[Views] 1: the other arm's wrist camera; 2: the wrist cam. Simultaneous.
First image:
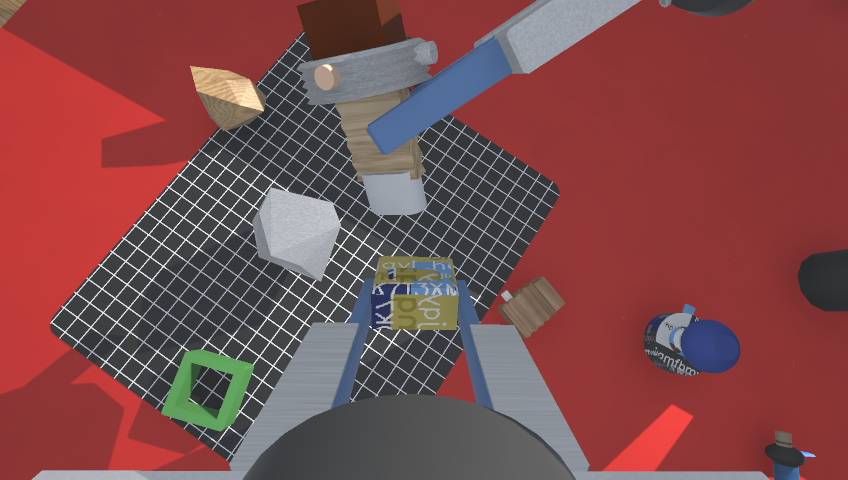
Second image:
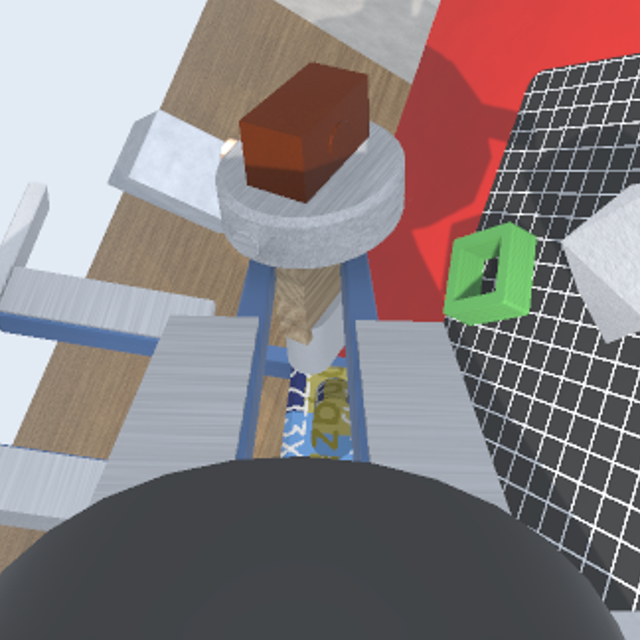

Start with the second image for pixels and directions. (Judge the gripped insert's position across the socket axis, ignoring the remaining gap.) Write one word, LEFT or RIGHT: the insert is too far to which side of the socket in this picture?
LEFT

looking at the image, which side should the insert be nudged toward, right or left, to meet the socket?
right
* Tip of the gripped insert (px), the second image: (323, 342)
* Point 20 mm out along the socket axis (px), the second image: (337, 385)

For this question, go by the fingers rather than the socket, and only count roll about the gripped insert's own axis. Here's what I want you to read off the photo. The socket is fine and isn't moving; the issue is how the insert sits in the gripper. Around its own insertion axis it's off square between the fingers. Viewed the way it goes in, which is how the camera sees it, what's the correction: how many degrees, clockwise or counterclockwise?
29 degrees counterclockwise

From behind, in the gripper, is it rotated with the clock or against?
with
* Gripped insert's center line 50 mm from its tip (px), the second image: (312, 186)

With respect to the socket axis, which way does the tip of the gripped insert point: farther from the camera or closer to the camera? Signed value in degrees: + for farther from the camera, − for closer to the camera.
-13

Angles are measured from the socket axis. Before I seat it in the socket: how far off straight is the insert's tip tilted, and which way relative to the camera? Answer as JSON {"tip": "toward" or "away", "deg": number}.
{"tip": "toward", "deg": 13}

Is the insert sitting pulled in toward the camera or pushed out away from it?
Pushed out away from the camera, 5.8 mm.

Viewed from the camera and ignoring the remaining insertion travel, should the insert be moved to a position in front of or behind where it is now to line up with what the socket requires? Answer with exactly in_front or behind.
in_front
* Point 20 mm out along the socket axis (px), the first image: (413, 231)
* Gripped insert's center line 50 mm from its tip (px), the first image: (365, 73)

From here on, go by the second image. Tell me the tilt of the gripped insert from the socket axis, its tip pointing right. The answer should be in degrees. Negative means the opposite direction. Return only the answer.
6
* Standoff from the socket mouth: 31.6 mm
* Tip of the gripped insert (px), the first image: (399, 208)
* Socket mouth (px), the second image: (334, 417)

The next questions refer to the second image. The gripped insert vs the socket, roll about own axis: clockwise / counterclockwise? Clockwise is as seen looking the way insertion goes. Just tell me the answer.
Clockwise

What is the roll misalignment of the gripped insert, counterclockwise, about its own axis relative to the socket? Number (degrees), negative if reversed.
-25
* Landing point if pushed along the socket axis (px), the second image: (319, 396)
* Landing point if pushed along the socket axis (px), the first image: (399, 279)
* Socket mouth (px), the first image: (412, 274)
